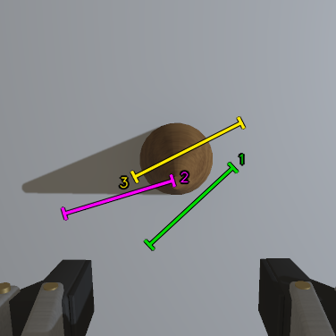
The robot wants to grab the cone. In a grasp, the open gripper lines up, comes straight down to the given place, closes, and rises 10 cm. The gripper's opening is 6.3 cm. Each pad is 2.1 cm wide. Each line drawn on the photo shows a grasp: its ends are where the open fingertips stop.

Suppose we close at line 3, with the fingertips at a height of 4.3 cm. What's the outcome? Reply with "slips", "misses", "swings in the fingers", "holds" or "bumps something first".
holds
